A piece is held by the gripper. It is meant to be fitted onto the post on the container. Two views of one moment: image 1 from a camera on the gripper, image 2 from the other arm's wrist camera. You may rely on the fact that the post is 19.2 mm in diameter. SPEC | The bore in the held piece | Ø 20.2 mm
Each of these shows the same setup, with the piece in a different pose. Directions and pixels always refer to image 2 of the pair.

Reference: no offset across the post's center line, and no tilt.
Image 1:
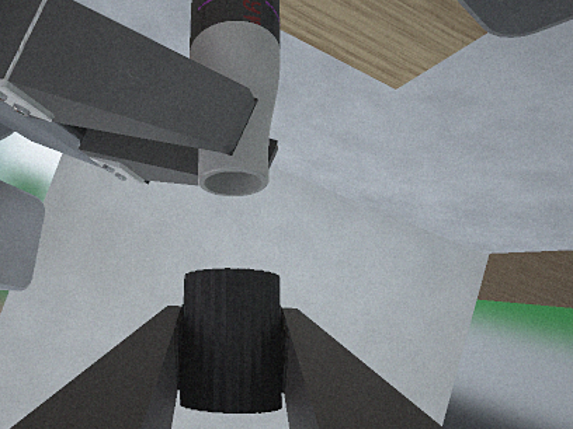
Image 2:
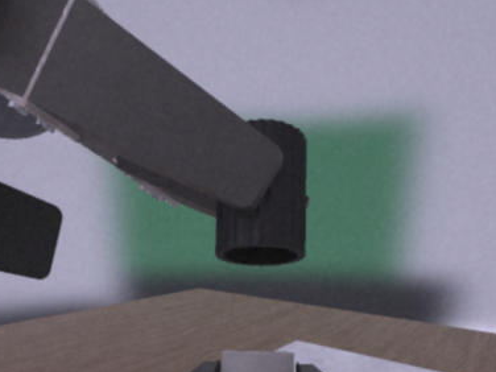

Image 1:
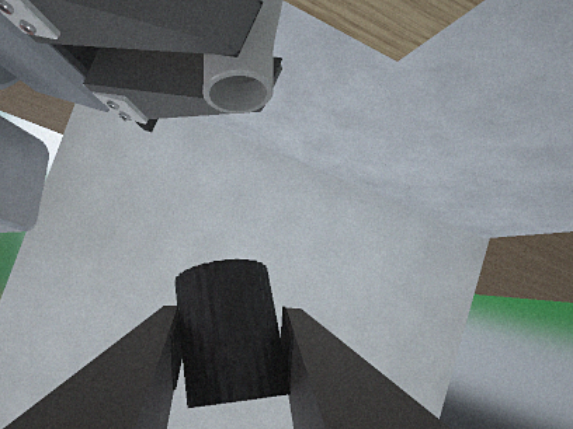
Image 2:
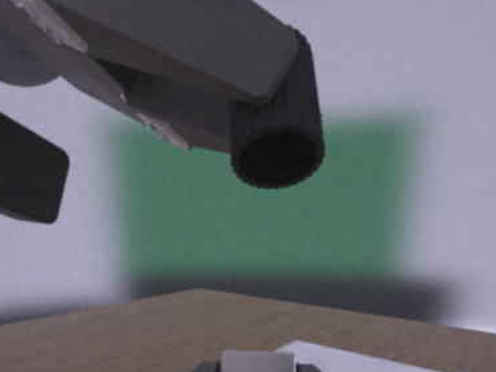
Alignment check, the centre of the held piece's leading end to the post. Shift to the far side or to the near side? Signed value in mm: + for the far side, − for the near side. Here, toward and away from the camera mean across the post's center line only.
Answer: 5.5

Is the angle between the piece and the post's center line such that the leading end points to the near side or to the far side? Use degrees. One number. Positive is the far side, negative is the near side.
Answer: -11

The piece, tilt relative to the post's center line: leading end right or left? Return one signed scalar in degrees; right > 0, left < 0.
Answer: 5

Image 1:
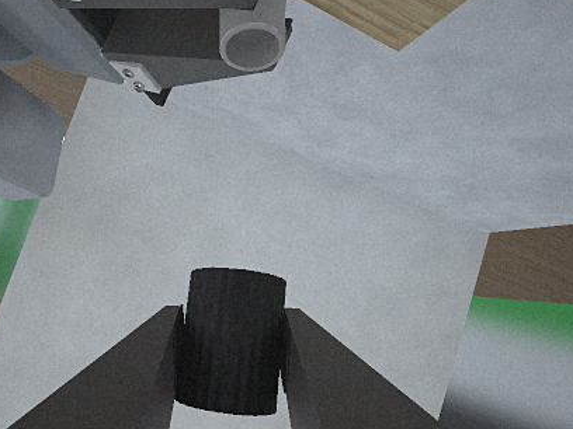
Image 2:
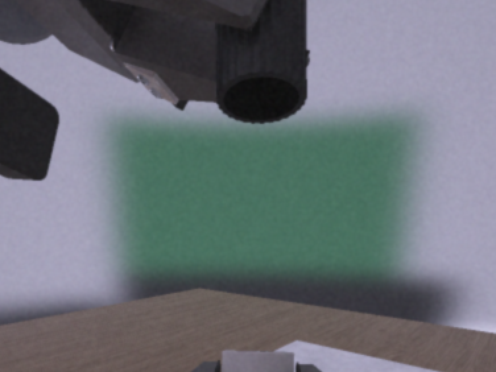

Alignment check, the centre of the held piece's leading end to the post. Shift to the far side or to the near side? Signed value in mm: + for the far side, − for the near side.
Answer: 3.6

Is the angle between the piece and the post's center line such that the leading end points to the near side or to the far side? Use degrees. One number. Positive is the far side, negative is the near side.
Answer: 5

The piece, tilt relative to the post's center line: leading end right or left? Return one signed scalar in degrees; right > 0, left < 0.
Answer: 1
